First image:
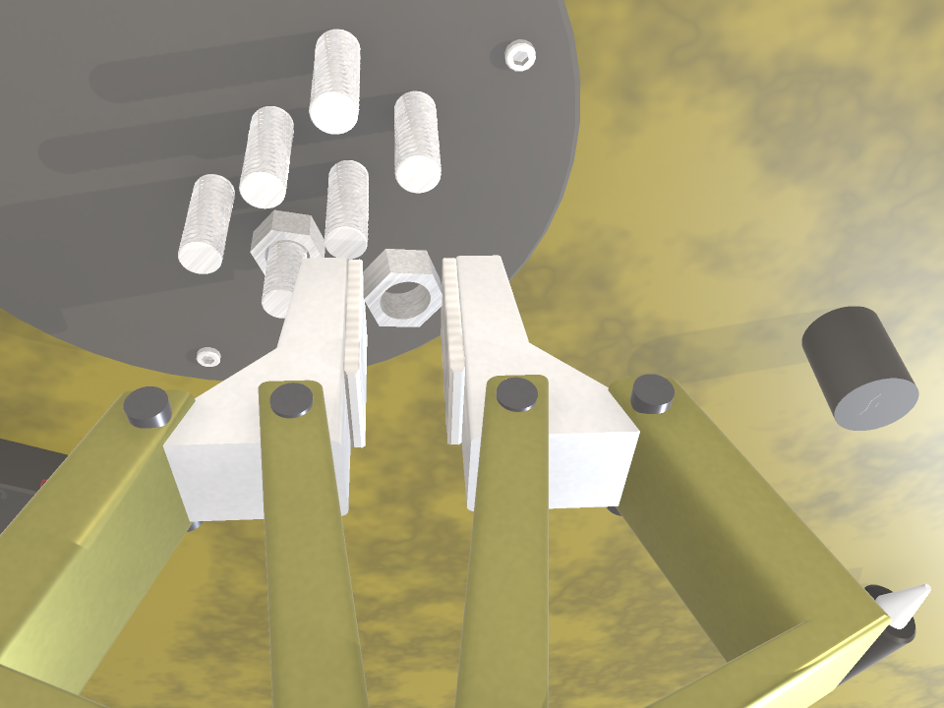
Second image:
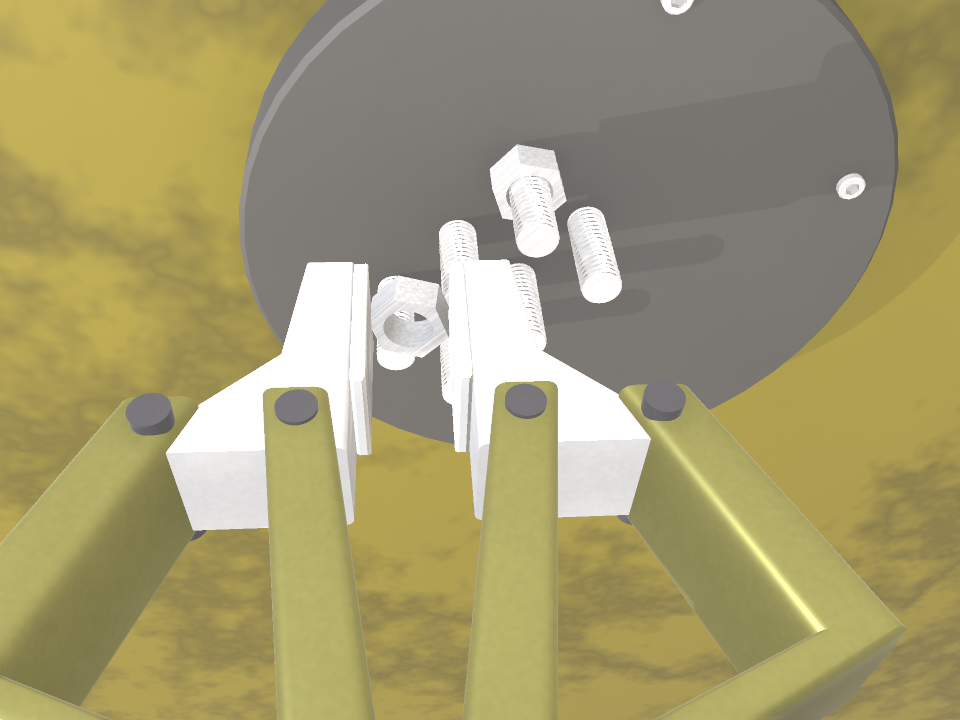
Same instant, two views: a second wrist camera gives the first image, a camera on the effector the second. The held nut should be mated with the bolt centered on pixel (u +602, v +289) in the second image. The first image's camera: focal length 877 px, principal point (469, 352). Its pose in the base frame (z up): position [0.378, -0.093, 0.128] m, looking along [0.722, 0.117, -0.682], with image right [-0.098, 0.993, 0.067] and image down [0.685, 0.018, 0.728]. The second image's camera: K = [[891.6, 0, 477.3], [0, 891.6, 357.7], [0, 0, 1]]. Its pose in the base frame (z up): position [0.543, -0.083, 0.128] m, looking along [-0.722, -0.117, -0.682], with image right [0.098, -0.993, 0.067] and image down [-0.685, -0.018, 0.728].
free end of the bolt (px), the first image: (199, 259)
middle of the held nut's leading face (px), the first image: (399, 275)
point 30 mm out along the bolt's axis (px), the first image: (161, 433)
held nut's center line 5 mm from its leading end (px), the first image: (405, 300)
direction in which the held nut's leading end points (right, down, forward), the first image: [-0.20, -0.72, 0.66]
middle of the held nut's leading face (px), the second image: (412, 303)
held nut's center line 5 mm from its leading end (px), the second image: (408, 329)
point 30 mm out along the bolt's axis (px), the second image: (642, 458)
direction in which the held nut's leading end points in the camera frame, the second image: [0.06, -0.72, 0.69]
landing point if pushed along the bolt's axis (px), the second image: (412, 288)
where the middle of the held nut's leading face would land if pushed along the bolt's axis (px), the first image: (399, 260)
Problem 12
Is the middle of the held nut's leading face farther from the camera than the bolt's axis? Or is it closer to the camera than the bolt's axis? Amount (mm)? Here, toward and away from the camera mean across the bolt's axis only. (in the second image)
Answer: 5.1 mm closer
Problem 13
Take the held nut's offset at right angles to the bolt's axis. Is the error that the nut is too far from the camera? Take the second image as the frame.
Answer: No
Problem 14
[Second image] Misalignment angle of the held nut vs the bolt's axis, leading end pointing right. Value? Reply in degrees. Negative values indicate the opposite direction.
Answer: 7
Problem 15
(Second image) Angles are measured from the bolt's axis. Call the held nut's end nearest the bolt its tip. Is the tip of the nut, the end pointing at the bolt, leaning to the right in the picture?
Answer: Yes
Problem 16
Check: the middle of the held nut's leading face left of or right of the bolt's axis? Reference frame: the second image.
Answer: left
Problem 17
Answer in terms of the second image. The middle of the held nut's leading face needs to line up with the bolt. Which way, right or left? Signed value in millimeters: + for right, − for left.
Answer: 26.6
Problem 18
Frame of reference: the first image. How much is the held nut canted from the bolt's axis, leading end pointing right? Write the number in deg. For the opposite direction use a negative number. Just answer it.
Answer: -7
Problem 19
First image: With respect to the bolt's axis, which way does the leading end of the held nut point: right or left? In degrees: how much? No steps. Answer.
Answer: 7 degrees left
